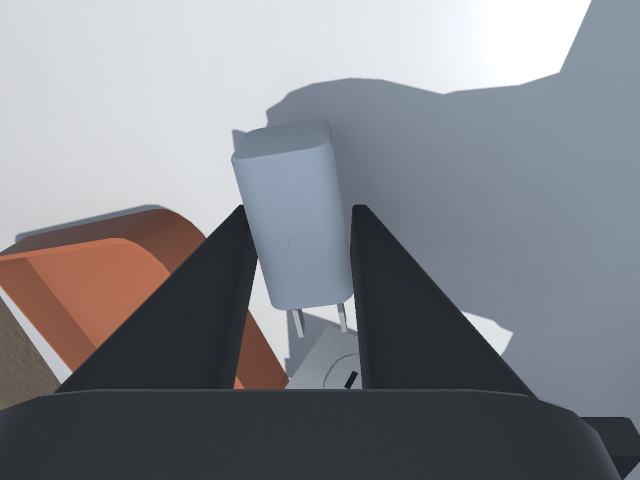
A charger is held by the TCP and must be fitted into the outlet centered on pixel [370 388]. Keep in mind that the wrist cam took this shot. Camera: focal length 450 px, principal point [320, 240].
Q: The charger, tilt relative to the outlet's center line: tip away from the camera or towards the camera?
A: Towards

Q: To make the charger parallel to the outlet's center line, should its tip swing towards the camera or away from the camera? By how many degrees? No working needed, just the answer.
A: 7° away

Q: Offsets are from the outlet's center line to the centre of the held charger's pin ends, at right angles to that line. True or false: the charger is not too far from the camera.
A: False

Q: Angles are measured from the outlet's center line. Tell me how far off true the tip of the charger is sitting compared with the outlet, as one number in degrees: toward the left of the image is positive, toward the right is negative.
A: -10°

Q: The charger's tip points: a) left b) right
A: b

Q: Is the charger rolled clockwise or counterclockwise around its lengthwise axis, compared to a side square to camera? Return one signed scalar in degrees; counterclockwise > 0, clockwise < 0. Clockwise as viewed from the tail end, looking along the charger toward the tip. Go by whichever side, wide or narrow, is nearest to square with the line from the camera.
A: -8

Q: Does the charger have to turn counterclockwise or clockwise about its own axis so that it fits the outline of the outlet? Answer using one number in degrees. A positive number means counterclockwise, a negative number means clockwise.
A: -28

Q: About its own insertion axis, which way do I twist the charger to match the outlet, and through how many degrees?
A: Clockwise, through 28 degrees.

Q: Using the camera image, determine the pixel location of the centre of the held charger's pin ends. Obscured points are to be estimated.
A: [323, 328]

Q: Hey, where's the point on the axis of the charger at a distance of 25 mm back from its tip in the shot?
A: [308, 258]

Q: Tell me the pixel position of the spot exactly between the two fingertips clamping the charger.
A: [303, 230]

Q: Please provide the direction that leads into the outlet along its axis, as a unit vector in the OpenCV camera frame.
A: [0.00, 0.79, 0.62]

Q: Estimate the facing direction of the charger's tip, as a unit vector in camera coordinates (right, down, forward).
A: [0.17, 0.85, 0.49]

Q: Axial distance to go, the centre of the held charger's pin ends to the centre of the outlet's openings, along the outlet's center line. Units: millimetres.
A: 18 mm

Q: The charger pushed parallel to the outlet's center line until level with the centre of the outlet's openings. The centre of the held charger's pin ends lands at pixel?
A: [322, 365]

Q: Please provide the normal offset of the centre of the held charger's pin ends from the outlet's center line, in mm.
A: 17

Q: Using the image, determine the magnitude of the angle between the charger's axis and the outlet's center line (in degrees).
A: 13
